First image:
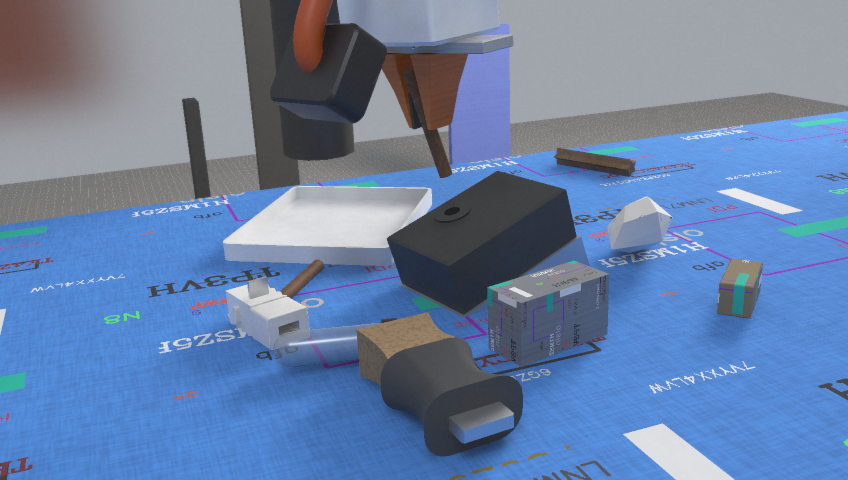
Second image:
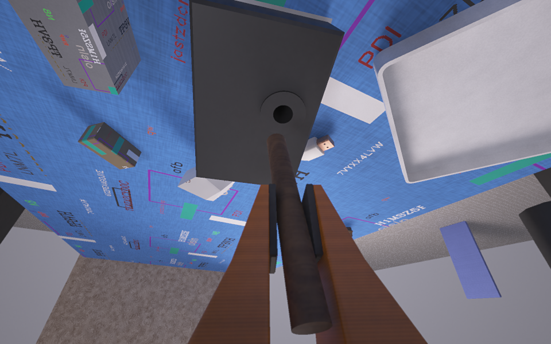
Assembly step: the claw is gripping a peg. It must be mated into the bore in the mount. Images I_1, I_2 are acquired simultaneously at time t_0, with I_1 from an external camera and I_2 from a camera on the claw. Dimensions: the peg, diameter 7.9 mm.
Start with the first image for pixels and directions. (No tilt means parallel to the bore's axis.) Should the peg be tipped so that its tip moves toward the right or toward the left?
Its tip should move toward the left.

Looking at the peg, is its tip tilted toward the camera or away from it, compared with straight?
toward

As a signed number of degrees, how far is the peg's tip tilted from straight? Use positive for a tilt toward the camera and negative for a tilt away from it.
+3°

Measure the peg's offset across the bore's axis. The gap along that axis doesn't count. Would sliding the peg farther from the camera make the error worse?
No

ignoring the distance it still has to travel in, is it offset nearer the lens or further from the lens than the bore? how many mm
nearer the lens, 3.3 mm

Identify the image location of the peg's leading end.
[446, 174]

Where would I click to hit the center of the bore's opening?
[452, 211]

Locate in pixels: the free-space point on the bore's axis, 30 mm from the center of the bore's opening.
[438, 166]

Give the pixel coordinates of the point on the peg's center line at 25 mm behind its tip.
[432, 135]

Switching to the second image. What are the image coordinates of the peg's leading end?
[276, 141]

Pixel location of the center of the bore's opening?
[283, 114]

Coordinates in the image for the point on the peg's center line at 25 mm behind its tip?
[284, 183]

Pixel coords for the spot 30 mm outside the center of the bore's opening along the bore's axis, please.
[287, 148]

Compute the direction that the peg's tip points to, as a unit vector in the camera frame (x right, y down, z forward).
[-0.09, -0.65, 0.76]

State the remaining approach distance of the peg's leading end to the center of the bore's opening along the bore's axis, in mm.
25.1 mm

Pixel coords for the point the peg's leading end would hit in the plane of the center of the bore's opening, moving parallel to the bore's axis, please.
[274, 114]

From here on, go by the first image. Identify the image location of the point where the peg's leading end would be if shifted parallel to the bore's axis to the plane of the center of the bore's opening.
[457, 212]
